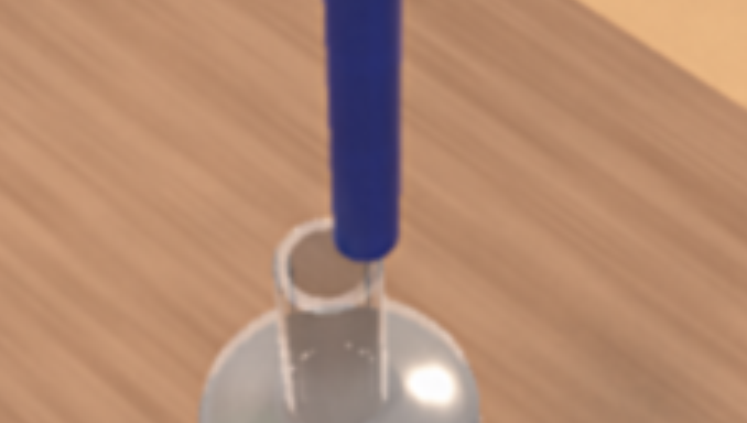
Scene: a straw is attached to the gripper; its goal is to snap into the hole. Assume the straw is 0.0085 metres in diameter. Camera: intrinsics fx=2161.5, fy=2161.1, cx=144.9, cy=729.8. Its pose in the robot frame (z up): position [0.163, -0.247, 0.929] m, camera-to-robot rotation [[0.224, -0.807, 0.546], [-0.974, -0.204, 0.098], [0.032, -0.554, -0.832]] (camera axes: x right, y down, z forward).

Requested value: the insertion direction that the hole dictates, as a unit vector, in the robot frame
[0.23, -0.10, -0.97]
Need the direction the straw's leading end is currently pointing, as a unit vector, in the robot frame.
[0.25, -0.08, -0.97]
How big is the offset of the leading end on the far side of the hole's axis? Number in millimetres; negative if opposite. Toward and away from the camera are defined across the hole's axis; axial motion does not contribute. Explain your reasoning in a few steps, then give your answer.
Leading end at (366, 233), hole at (327, 263)
Gap along the axis ≈ 3.9 mm
Pushed straight in, it lands at (366, 251)
Its miss has a component of 8.7 px to the far side
Scale that way ≈ 6.68 px/mm
Offset = 8.7 / 6.68 = 1.3 mm
=> +1.3
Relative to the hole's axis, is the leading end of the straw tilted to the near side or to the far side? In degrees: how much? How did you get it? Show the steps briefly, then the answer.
If it were straight, the straw would be seen about 35° from end-on
It's seen about 33° from end-on
Its back end leans 35 - 33 = 2° to the near side, so its leading end points to the far side
=> 2° to the far side
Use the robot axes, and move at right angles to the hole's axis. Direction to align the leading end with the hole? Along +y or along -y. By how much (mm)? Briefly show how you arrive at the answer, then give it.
Move right ≈ -5.1 mm, along [0.21, -0.97, 0.15]
Move to the far side ≈ -1.3 mm, along [0.95, 0.24, 0.20]
y: -5.1 × -0.97 + -1.3 × 0.24 = 4.6 mm
=> 4.6 mm +y
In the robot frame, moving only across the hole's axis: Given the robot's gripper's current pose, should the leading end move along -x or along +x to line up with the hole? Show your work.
Move right ≈ -5.1 mm, along [0.21, -0.97, 0.15]
Move to the far side ≈ -1.3 mm, along [0.95, 0.24, 0.20]
x: -5.1 × 0.21 + -1.3 × 0.95 = -2.3 mm
=> -x
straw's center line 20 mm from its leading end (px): (364, 137)
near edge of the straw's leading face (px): (367, 262)
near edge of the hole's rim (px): (329, 298)
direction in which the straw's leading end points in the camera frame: [0.10, 0.35, 0.93]
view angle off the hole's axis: 34°
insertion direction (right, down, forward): [0.12, 0.37, 0.92]
